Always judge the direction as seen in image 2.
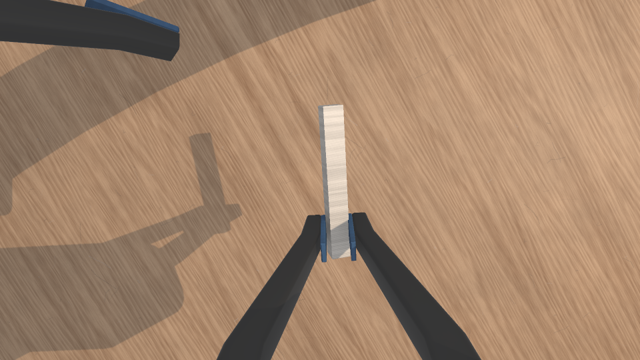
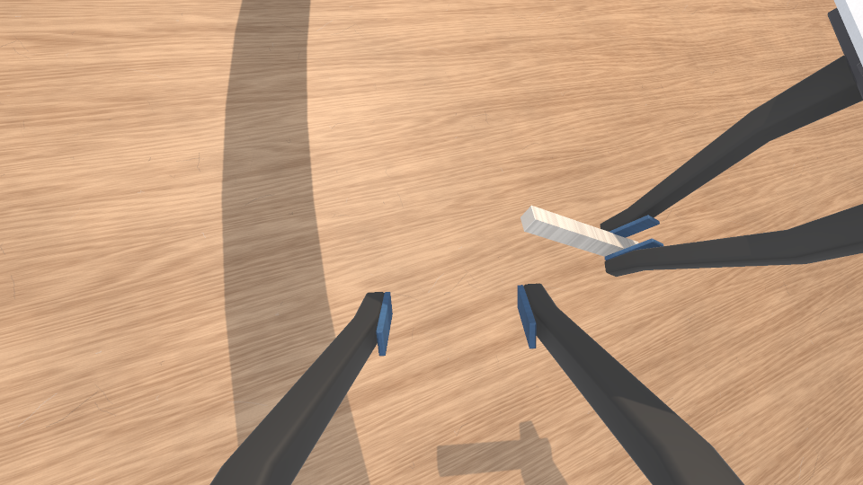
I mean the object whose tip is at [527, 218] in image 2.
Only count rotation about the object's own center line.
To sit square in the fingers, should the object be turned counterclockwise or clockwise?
Clockwise
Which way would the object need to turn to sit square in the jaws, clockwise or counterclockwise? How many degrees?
16° clockwise
